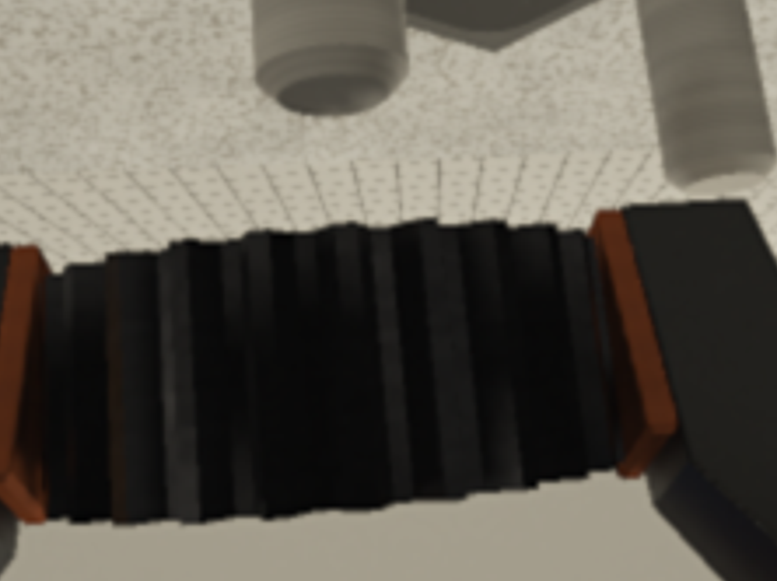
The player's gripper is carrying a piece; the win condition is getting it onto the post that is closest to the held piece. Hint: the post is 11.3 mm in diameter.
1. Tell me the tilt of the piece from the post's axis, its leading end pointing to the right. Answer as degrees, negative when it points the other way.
-1
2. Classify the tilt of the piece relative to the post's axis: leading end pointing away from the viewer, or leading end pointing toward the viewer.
Toward
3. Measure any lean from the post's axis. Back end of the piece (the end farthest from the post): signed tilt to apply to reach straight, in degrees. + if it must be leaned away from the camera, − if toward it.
-5°
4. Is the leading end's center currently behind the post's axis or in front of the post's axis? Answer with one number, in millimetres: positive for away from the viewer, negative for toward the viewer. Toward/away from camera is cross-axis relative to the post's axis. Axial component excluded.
0
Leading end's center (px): (322, 269)
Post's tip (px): (333, 96)
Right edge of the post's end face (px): (389, 93)
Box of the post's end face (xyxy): [277, 74, 389, 117]
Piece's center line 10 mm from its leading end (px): (333, 420)
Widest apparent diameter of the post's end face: 113 px
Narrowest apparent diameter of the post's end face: 42 px
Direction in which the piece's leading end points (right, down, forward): [-0.09, -0.97, 0.21]
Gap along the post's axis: 13 mm
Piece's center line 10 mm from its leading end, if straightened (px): (331, 420)
